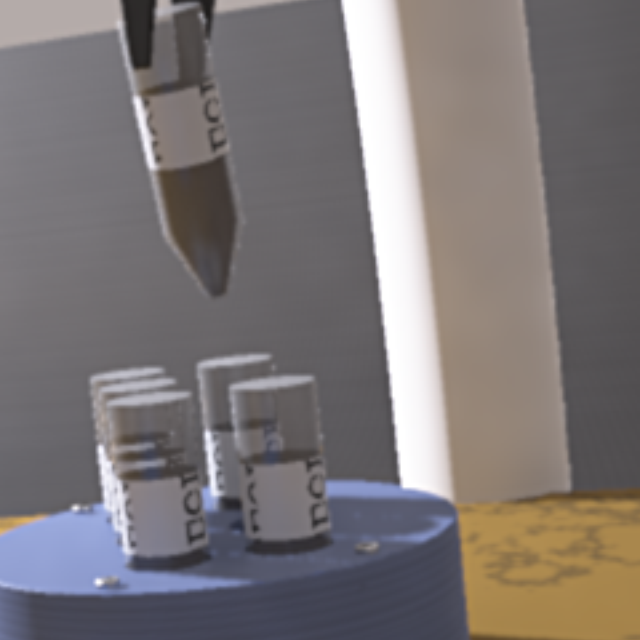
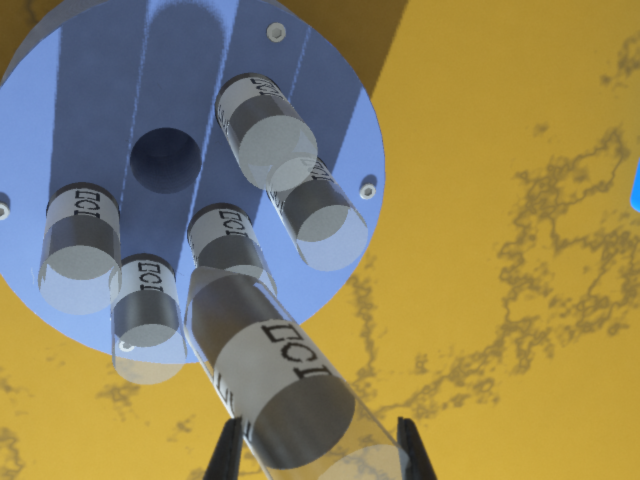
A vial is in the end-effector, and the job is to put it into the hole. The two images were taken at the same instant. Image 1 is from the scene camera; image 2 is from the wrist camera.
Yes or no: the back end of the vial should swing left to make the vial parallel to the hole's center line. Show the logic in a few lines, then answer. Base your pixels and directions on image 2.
Tip at (200, 275)
50 mm back along its center line: (276, 383)
If it were straight, that would be at (229, 391)
The difference has a component of 48.3 px right
At about 4.68 px/mm, that's 48.3 / 4.68 = 10.3 mm
Its back end leans asin(10.3 / 50) = 12° that way, so its tip points left
So: yes

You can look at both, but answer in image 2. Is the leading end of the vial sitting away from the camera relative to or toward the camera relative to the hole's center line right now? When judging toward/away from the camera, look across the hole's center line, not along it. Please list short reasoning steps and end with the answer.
Image 2: tip at (200, 275), hole at (166, 161)
Image 1: tip at (218, 296), hole at (268, 522)
Let g be the gap along the axis, d the offset away from image 2's camera, and s the offset to the right in image 2
s ≈ 2.2 mm
In image 2 it looks 32.0 mm out along the axis: 0.36 g + 0.93 d - 0.01 s = 32.0
In image 1 it looks 68.5 mm out along the axis: 0.98 g + 0.05 d - 0.2 s = 68.5
Solving: g = 70.0 mm, d = 7.3 mm
So: away

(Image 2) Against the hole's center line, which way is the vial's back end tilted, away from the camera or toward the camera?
away

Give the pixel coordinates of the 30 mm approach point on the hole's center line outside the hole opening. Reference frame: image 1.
(258, 425)

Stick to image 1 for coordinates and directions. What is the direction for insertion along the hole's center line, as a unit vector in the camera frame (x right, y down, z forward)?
[0.12, 0.98, 0.14]

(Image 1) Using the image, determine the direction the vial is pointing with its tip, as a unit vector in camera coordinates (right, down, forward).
[0.23, 0.92, 0.31]

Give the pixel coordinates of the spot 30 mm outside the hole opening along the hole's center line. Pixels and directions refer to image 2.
(174, 195)

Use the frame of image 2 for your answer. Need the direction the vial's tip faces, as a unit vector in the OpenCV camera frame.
[-0.46, -0.43, 0.77]

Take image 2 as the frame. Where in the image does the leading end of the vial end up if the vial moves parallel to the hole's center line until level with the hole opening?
(177, 178)

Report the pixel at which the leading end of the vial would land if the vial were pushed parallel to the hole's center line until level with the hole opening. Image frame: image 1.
(243, 525)

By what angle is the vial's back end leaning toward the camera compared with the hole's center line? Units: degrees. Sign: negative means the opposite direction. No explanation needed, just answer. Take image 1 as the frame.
11

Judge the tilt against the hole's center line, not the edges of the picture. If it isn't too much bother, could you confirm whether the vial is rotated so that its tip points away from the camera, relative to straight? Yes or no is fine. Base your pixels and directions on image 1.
Yes
